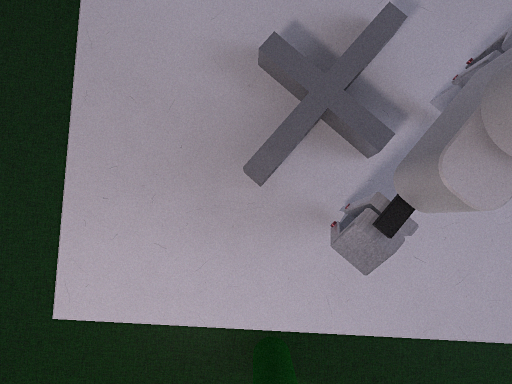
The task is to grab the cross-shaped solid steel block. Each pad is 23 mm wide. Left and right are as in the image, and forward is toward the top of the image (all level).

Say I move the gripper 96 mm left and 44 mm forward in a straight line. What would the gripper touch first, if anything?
The cross-shaped solid steel block
